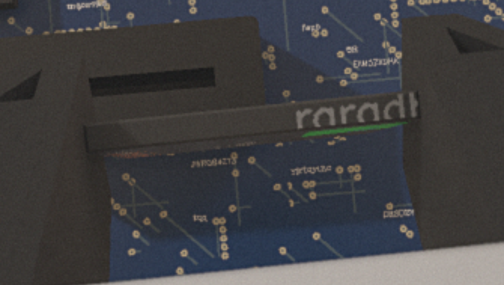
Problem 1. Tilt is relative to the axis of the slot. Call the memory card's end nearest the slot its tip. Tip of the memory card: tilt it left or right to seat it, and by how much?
Right by 1.6°

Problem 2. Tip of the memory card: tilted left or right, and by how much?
Left by 1.6°

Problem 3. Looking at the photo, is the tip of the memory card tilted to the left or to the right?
To the left.

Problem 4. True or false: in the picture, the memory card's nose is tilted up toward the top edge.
True

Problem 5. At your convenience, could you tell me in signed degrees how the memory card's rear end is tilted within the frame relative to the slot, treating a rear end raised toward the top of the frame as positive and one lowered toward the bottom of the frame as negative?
-2.5°

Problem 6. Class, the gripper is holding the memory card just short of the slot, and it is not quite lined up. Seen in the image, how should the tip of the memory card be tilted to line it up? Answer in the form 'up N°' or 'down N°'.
down 2.5°

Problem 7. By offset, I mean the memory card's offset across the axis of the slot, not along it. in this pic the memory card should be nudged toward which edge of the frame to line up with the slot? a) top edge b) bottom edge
a

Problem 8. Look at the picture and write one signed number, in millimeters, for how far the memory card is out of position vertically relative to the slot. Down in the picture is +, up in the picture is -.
+10 mm

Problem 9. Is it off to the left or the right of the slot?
right
